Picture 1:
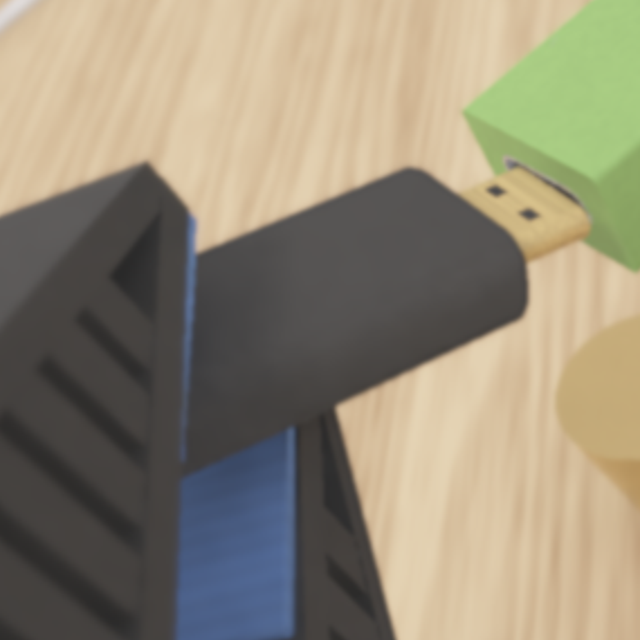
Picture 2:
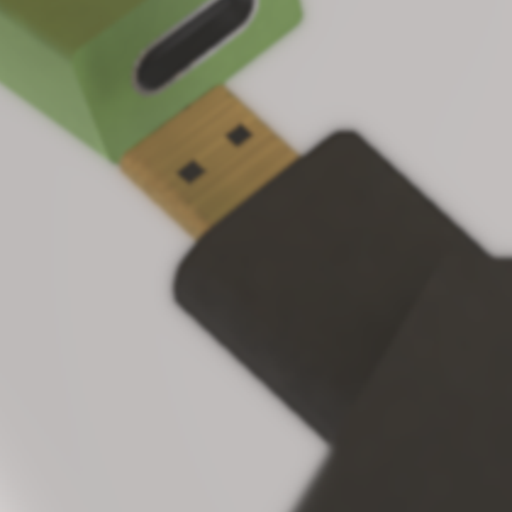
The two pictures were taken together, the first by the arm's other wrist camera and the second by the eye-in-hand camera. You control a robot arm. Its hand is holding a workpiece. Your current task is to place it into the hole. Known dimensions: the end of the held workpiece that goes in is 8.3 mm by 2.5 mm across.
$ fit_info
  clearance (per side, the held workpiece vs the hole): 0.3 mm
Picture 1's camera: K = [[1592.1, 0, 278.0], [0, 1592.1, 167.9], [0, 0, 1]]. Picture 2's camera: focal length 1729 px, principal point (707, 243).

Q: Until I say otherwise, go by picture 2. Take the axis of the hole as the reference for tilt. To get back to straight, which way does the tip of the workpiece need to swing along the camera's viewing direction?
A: Away from the camera
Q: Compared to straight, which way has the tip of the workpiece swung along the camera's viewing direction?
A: Toward the camera
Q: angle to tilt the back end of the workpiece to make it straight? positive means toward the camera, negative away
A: +18°
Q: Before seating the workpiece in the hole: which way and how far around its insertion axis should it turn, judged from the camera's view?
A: counterclockwise 5°
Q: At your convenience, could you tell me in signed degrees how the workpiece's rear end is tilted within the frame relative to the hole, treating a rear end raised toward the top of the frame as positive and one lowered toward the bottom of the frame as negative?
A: -8°
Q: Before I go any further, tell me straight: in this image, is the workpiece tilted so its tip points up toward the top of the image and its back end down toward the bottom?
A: Yes
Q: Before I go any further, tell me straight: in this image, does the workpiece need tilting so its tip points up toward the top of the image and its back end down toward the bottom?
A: No
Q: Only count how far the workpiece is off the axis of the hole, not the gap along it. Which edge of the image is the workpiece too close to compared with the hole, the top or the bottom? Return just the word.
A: bottom
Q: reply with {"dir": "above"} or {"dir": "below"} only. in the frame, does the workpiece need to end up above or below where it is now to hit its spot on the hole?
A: {"dir": "above"}
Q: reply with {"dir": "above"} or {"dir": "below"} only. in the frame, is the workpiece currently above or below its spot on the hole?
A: {"dir": "below"}
